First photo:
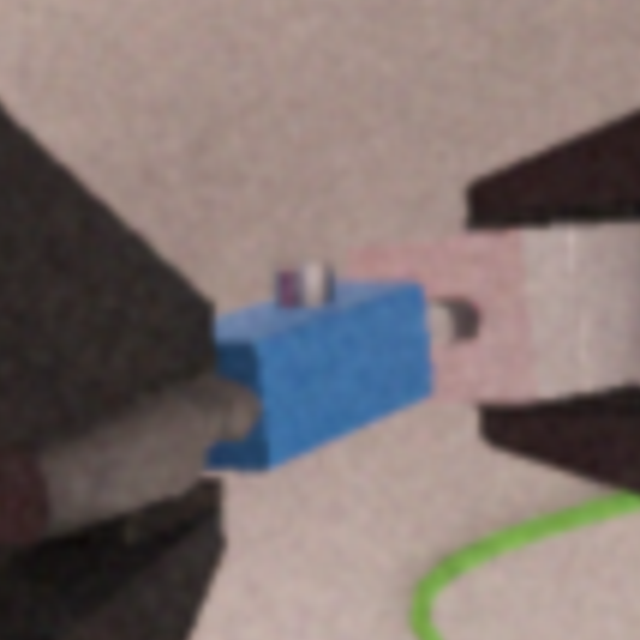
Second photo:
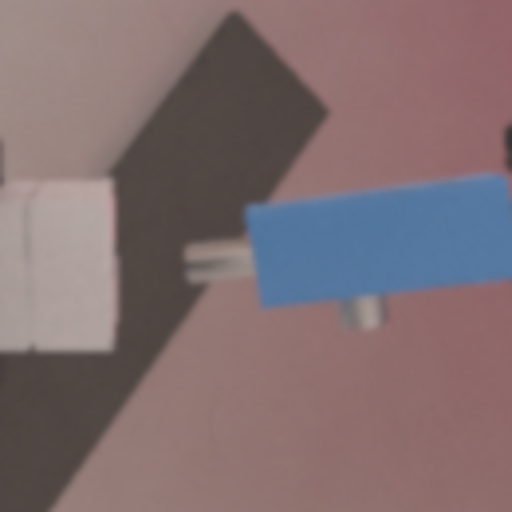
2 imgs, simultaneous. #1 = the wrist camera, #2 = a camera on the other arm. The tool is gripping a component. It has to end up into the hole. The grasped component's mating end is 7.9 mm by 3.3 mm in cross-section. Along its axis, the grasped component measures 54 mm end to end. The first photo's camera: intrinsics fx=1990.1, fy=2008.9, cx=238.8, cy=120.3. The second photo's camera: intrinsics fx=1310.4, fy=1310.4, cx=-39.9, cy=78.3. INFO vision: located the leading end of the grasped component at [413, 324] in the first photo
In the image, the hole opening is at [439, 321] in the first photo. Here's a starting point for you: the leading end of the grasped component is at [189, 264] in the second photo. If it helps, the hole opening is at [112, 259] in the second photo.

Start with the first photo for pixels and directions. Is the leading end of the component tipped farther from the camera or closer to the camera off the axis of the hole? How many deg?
4.7 degrees farther
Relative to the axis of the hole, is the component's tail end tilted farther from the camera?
no
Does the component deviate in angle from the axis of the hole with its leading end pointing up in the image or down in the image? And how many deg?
7.7 degrees up
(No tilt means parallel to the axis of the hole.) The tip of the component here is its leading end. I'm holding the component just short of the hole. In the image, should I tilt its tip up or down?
Down
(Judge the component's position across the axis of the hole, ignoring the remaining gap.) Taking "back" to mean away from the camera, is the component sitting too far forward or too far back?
too far forward
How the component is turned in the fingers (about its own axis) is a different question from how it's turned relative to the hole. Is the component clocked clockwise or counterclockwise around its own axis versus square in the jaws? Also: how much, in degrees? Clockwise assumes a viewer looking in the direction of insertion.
0.1 degrees clockwise
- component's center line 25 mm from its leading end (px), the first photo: [246, 389]
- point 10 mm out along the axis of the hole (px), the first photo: [371, 329]
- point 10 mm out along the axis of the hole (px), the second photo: [210, 257]
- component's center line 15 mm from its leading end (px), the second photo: [341, 244]
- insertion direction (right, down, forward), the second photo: [-0.99, 0.03, 0.15]
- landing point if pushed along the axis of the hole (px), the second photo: [111, 265]
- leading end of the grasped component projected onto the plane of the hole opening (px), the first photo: [466, 318]
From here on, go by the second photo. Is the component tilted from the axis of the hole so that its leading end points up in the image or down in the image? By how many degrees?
6.6 degrees down
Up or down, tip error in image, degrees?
Down 6.6°
